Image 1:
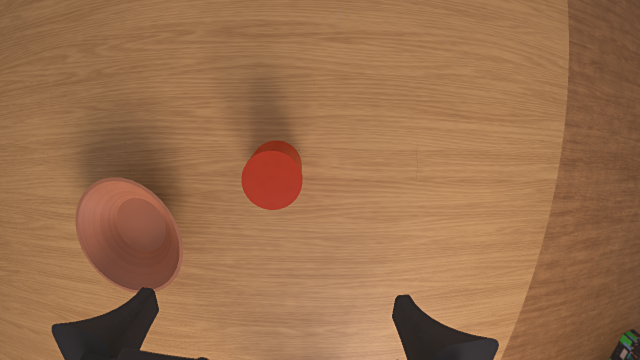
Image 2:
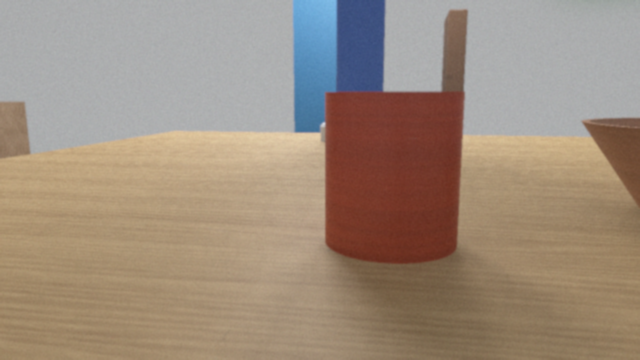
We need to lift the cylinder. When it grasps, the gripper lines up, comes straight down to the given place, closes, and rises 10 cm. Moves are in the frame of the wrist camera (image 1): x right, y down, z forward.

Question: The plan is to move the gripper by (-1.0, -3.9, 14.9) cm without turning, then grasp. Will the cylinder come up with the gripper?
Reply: No

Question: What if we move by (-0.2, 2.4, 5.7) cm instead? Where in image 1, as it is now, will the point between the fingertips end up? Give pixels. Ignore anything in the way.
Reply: (283, 309)
